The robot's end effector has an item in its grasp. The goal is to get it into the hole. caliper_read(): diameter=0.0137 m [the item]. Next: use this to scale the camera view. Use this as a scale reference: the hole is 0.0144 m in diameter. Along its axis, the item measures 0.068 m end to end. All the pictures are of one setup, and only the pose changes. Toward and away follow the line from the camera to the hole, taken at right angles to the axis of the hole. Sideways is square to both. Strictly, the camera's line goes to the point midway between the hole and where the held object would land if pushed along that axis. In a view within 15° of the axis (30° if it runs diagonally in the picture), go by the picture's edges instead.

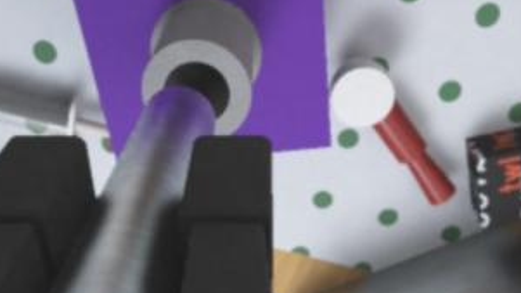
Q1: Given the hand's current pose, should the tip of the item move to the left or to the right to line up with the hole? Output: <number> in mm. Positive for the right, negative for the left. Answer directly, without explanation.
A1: +1.9
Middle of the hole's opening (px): [196, 93]
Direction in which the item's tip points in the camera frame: [0.00, -0.48, 0.88]
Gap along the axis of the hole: 19.7 mm

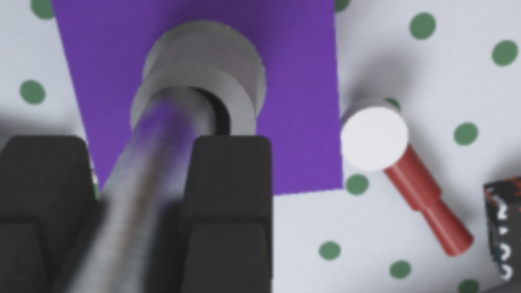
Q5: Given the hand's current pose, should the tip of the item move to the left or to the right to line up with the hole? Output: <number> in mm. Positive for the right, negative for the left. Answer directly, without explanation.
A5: +2.6
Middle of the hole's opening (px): [193, 124]
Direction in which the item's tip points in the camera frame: [0.00, -0.48, 0.88]
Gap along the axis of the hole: 0.2 mm

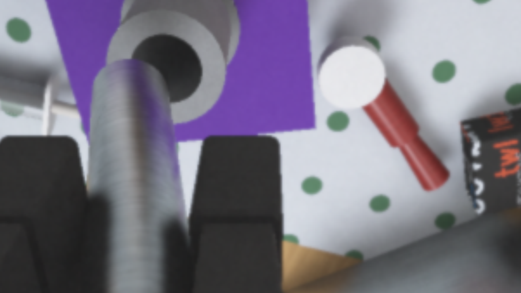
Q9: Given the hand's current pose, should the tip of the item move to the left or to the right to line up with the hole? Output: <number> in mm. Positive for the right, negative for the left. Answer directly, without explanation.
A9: +4.5
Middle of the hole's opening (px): [166, 69]
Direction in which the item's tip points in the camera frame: [-0.18, -0.60, 0.78]
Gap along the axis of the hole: 13.2 mm

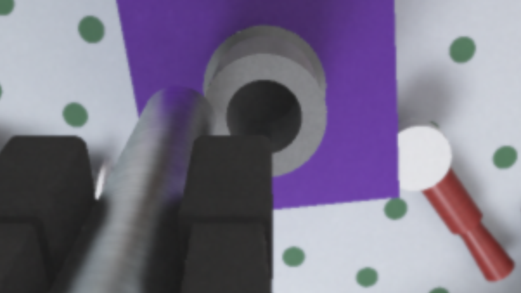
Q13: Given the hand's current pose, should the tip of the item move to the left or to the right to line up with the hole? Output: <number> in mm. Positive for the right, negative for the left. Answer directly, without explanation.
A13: +15.9
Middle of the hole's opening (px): [264, 117]
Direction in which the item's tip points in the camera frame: [0.00, -0.48, 0.88]
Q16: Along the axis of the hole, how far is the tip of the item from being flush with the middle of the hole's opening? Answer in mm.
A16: Hard to tell from nearly end-on: about 0 to 9 mm. A look from the side would help.
